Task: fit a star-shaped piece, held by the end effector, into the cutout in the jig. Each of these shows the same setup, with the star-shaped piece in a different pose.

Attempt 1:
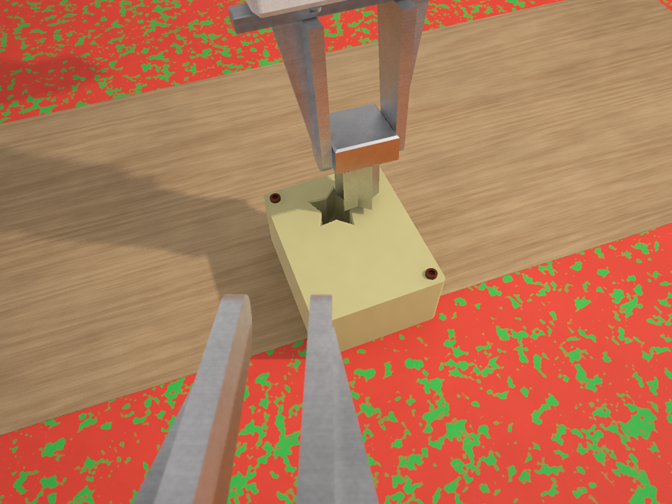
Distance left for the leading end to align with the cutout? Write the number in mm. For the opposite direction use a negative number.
11.4
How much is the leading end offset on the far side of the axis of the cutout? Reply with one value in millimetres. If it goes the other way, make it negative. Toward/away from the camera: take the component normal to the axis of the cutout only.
4.2
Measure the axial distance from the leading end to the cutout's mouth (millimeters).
2.4 mm

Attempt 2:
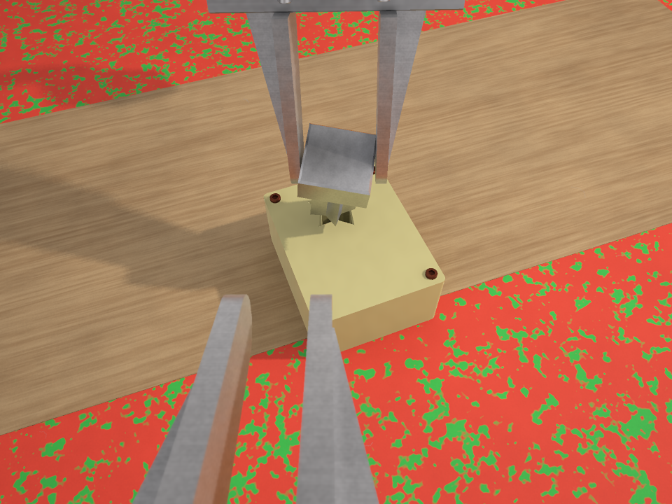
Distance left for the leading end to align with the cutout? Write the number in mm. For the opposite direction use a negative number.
-1.9
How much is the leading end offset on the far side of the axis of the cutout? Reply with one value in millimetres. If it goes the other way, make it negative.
-5.8
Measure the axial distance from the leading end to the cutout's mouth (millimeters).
8.7 mm

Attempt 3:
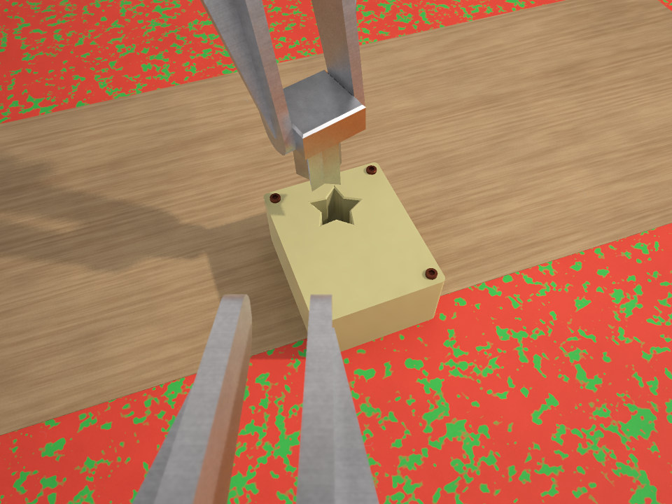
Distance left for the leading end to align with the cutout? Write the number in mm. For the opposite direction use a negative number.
-6.5
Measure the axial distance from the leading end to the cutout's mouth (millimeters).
25.1 mm

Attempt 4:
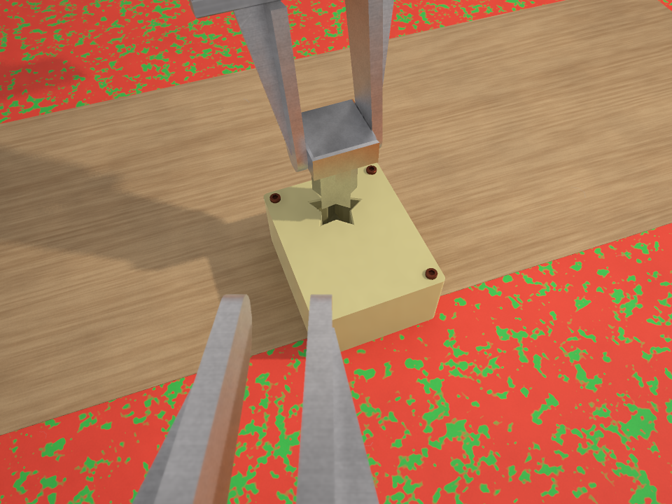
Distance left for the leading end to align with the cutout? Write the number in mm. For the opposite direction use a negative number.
0.0
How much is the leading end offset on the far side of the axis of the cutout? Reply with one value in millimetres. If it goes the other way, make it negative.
0.0
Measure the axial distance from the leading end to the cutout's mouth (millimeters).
10.3 mm

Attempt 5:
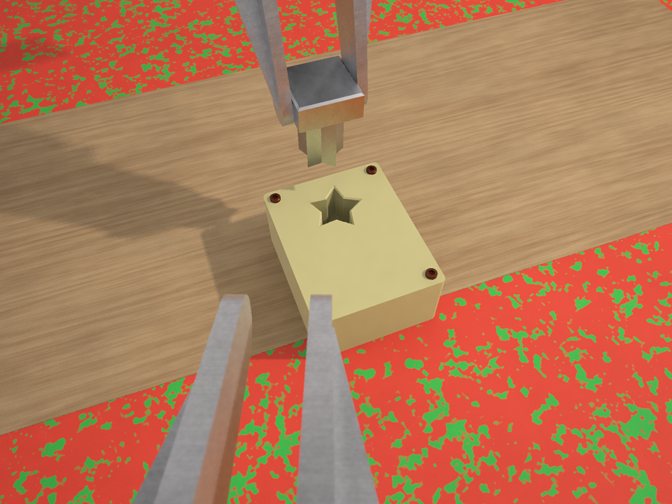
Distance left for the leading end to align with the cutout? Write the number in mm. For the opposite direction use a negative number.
-6.2
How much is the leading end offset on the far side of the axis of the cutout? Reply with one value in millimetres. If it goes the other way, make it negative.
18.9
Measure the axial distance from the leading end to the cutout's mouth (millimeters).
19.8 mm

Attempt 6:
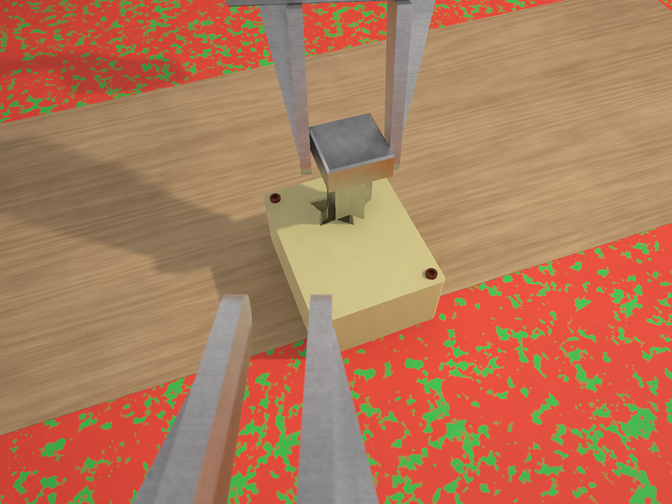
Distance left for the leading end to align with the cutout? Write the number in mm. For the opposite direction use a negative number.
7.1
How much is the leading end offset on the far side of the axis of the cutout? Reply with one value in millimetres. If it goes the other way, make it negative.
-2.3
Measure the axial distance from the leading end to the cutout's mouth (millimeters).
4.6 mm
